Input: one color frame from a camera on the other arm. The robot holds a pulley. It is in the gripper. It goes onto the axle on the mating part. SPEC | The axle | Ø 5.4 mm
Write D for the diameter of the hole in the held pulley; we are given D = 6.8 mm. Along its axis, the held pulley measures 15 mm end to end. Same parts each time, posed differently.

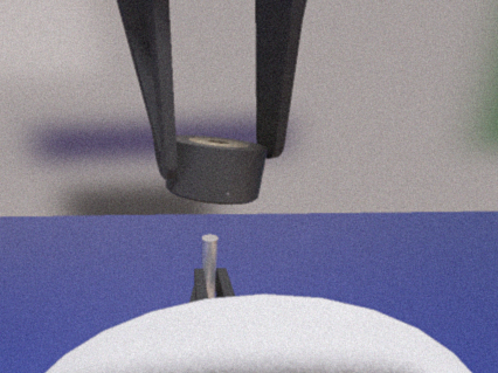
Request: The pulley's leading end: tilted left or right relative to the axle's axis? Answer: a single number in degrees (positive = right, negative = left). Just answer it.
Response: -6
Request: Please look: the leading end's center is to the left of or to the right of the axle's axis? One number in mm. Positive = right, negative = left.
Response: 0
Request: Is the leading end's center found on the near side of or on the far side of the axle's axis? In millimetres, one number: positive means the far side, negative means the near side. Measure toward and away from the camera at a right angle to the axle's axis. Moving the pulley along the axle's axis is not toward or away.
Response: 0

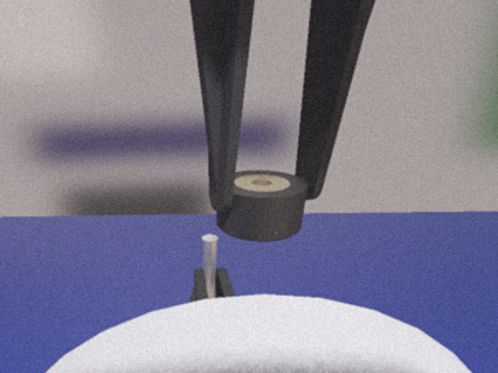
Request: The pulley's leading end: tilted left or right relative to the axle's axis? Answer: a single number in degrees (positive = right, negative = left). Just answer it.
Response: 0
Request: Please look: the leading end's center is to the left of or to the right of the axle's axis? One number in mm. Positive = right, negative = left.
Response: 16
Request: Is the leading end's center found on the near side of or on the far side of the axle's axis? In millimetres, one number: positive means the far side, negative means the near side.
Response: 11
